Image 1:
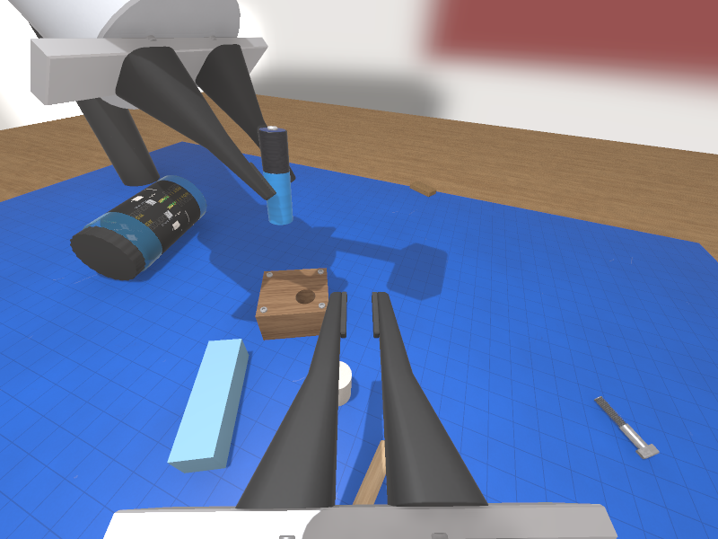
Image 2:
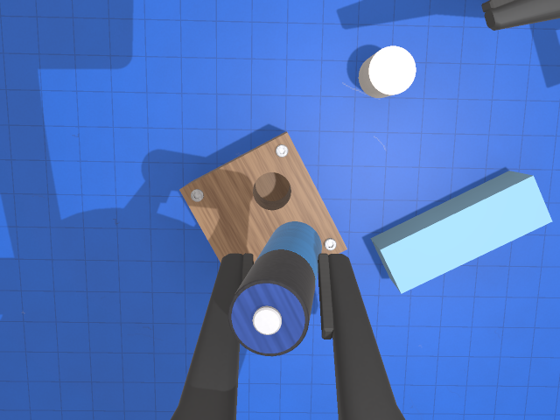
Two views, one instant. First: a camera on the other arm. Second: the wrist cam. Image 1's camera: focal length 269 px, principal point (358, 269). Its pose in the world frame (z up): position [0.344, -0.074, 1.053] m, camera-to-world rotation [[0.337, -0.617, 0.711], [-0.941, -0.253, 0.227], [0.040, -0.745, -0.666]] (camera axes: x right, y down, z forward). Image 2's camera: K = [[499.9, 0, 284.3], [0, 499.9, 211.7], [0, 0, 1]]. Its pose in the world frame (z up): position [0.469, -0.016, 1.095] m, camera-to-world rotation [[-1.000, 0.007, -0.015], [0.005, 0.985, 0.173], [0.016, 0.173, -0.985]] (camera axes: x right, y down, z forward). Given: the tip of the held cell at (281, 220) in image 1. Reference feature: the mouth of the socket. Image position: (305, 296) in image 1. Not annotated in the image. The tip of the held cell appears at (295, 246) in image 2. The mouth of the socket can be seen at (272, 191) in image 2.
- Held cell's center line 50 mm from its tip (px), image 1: (272, 129)
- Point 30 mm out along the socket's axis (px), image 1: (301, 268)
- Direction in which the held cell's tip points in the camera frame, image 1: [-0.08, 0.82, 0.56]
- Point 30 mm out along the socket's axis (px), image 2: (271, 202)
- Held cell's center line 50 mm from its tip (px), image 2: (267, 319)
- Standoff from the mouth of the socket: 73.7 mm
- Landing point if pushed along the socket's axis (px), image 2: (288, 204)
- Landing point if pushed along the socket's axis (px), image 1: (295, 300)
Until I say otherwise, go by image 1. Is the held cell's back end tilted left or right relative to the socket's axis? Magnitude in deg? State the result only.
Right, 4 degrees
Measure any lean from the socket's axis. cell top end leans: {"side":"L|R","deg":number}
{"side":"R","deg":4}
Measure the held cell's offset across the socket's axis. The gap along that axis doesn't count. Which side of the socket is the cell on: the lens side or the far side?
the lens side
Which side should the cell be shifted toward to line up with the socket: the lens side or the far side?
the far side
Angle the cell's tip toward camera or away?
away
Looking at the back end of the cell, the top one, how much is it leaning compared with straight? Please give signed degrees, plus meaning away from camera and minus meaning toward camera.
+7°
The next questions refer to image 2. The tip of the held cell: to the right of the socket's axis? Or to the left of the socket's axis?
Right
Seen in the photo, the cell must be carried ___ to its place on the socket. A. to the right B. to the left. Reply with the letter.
B
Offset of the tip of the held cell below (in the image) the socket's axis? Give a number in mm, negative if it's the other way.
5.3
